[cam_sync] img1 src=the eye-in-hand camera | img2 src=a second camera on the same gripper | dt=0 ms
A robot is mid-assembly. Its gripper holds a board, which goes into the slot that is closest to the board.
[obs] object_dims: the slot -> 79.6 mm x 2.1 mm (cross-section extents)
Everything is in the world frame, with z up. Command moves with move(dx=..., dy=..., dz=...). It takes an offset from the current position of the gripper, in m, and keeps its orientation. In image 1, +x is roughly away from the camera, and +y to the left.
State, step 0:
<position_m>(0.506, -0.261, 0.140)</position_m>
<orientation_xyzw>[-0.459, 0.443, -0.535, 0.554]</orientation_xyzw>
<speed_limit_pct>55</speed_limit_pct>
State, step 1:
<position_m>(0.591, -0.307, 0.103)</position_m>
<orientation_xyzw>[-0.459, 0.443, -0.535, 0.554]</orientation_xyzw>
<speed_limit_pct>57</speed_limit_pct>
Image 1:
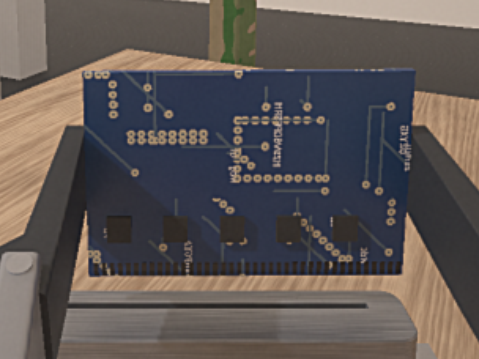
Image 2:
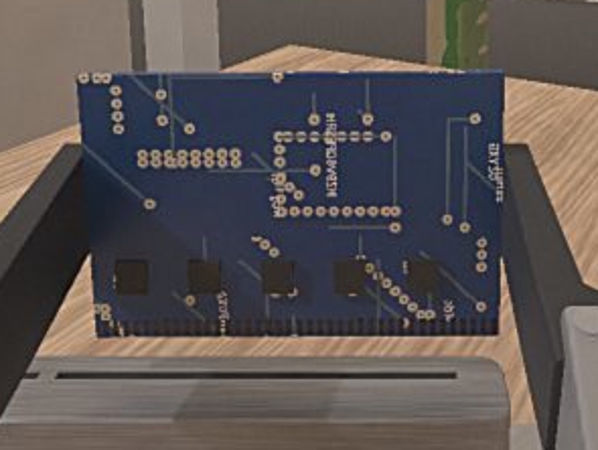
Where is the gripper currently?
(0.591, -0.307, 0.103)
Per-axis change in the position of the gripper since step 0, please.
(0.085, -0.046, -0.037)
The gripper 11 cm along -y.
move(dx=0.000, dy=-0.110, dz=0.000)
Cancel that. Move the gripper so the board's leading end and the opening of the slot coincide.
move(dx=-0.001, dy=0.008, dz=-0.008)
